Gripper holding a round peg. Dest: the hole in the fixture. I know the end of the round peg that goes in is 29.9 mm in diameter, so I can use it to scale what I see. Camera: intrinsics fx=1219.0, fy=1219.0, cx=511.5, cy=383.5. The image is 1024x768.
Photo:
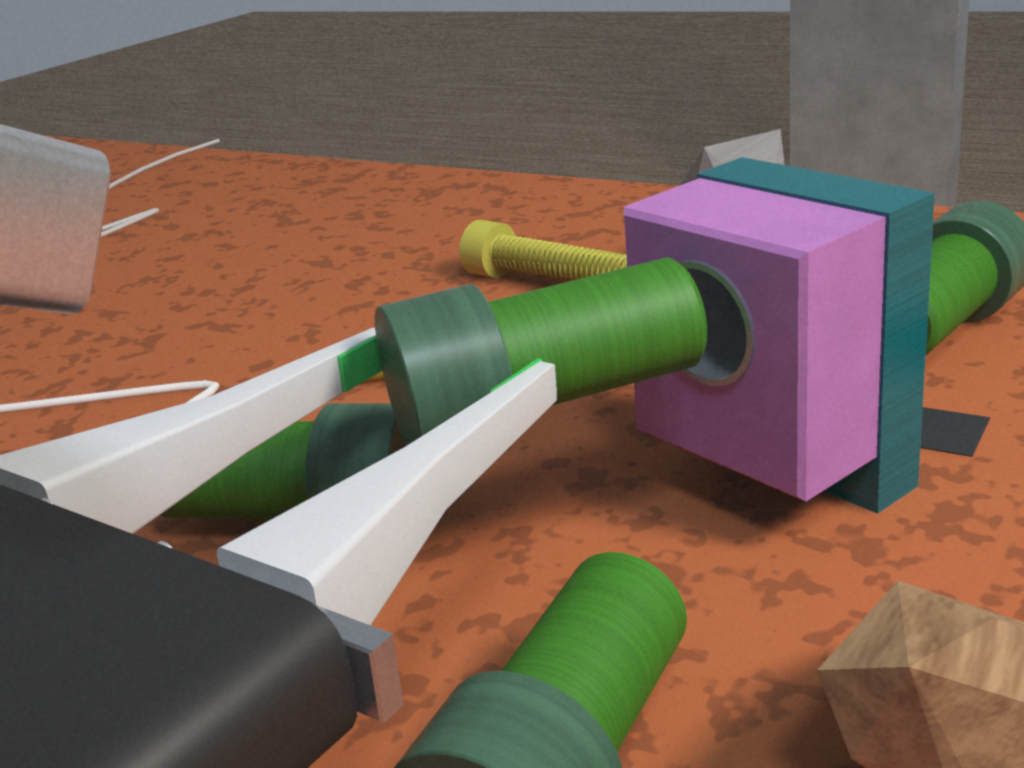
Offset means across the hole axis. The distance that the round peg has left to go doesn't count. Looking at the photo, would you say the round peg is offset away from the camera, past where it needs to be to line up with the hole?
No
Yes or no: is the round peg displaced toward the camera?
Yes
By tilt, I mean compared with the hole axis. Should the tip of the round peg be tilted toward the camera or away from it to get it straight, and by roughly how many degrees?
Away from the camera, 19.6°
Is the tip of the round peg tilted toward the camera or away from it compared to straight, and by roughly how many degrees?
Toward the camera, 19.6°
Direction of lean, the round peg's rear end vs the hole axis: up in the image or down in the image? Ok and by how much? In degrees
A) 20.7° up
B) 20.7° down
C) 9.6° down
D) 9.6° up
D
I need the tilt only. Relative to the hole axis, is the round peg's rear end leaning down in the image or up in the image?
up
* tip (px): (684, 310)
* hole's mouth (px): (700, 324)
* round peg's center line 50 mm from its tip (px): (507, 357)
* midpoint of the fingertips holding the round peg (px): (463, 360)
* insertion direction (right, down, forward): [0.76, -0.35, 0.55]
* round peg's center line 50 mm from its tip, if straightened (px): (543, 375)
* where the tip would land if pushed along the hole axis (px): (704, 302)
